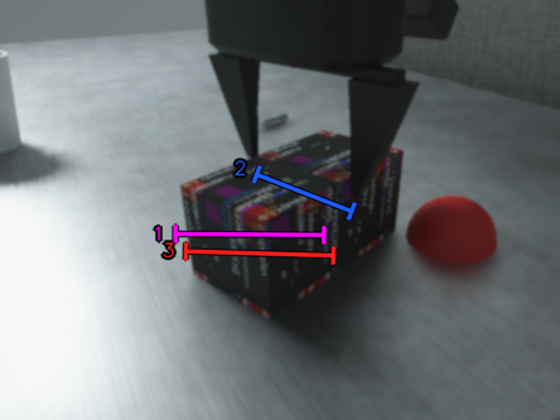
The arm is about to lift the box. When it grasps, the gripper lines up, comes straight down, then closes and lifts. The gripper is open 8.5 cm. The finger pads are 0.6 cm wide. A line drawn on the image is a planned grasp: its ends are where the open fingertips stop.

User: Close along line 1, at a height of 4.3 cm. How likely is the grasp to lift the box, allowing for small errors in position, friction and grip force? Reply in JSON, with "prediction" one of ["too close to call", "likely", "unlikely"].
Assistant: {"prediction": "unlikely"}
